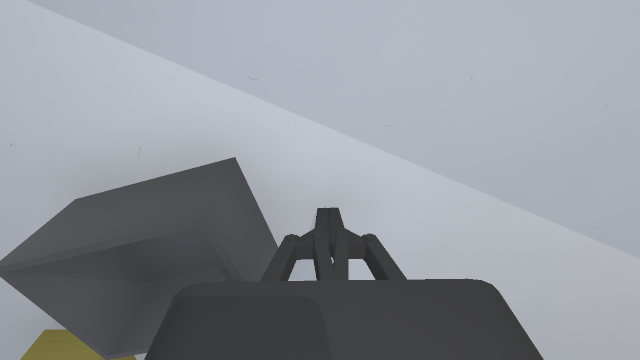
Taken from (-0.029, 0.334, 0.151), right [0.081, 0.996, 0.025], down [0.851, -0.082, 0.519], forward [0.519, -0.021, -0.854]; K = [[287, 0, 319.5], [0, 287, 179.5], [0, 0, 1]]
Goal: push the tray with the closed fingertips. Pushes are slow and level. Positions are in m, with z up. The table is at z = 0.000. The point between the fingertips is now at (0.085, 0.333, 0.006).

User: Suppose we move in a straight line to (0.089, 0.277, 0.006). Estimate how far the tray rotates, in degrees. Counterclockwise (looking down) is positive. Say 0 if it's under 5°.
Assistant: 0

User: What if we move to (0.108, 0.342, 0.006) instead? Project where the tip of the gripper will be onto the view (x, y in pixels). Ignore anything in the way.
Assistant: (343, 239)
